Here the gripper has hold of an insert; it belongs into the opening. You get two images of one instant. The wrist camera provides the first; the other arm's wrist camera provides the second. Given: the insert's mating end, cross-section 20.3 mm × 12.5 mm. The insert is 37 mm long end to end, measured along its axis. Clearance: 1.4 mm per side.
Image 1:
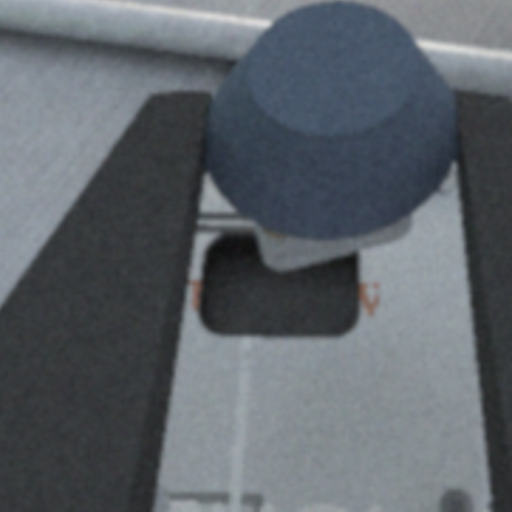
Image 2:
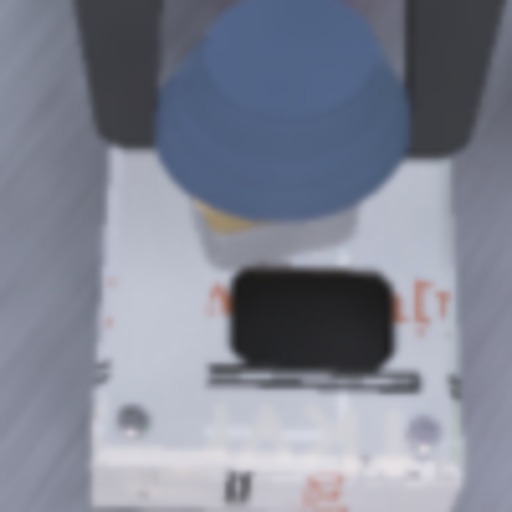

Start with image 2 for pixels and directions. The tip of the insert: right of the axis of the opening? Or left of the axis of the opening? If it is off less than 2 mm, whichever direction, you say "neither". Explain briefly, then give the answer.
Bottom at (271, 219), opening at (312, 316)
Gap along the axis ≈ 24.6 mm
Pushed straight in, it lands at (260, 303)
Its miss has a component of 53.5 px left
Scale that way ≈ 7.02 px/mm
Offset = 53.5 / 7.02 = 7.6 mm
=> Left
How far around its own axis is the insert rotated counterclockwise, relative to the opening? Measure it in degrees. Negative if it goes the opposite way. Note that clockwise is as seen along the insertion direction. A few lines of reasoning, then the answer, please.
Across its bottom, its midline runs from (200, 235) to (342, 204)
Matched to the opening, that would run from (197, 217) to (345, 222)
So it's rolled about 17° counterclockwise
=> 17
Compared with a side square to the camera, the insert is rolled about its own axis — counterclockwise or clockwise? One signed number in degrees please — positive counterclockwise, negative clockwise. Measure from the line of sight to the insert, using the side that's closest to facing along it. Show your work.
Across its bottom, its midline runs from (200, 235) to (342, 204)
Square to the camera, that would run from (198, 211) to (345, 228)
So it's rolled about 22° counterclockwise
=> 22
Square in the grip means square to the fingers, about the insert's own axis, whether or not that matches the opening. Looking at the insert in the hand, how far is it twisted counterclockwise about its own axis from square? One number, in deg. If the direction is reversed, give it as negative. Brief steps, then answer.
Across its bottom, its midline runs from (200, 235) to (342, 204)
Square in the fingers, that would run from (197, 217) to (345, 222)
So it's rolled about 17° counterclockwise
=> 17
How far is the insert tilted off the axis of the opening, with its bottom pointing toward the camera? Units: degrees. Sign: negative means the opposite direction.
2
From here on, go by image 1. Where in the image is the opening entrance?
(280, 283)
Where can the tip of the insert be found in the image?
(330, 214)
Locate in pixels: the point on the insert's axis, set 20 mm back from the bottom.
(331, 139)
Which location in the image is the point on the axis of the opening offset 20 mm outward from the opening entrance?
(276, 218)
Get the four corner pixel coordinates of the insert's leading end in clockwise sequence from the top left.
(249, 192), (385, 158), (412, 236), (270, 274)
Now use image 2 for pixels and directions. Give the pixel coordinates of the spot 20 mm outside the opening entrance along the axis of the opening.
(325, 250)
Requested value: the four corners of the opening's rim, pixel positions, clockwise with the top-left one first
(232, 265), (392, 272), (394, 369), (229, 362)
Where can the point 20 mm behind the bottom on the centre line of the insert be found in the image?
(281, 134)
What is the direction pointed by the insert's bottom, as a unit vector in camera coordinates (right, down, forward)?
[-0.02, 0.52, 0.85]
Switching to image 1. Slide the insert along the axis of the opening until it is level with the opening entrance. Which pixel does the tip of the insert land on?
(329, 295)
